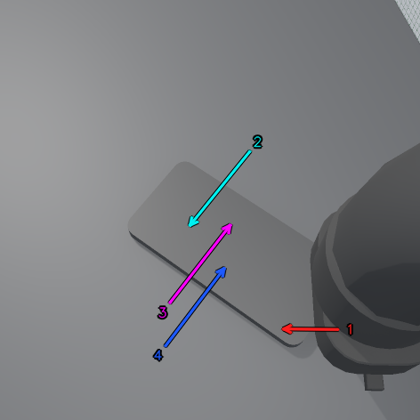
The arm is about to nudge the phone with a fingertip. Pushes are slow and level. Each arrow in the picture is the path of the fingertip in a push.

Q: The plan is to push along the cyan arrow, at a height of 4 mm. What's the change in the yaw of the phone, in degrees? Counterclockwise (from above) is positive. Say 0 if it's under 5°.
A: 29
